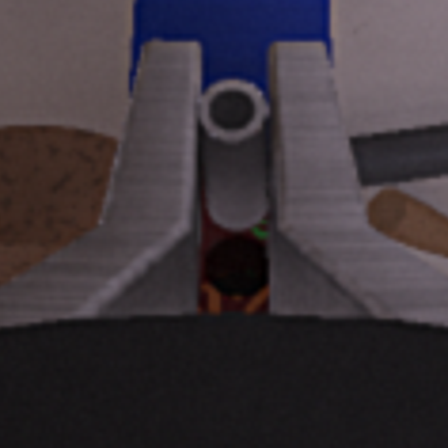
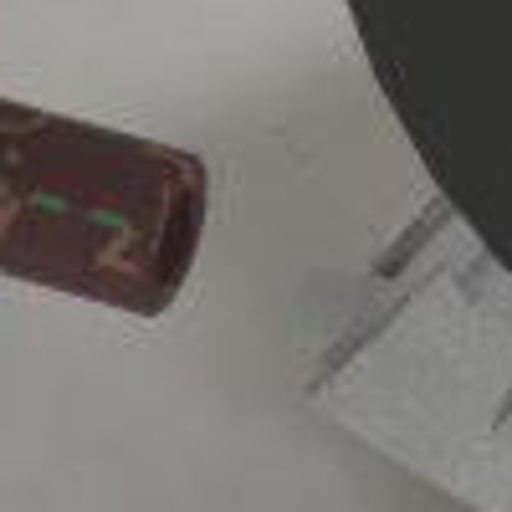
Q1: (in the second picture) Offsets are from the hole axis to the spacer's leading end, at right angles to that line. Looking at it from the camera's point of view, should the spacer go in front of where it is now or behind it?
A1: front
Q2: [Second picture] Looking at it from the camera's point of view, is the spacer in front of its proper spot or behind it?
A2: behind
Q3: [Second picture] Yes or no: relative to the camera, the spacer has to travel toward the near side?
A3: Yes
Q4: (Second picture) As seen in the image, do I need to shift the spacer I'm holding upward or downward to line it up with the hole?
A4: upward
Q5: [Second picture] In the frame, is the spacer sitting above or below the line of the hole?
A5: Below
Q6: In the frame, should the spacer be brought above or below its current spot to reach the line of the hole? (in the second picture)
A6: Above
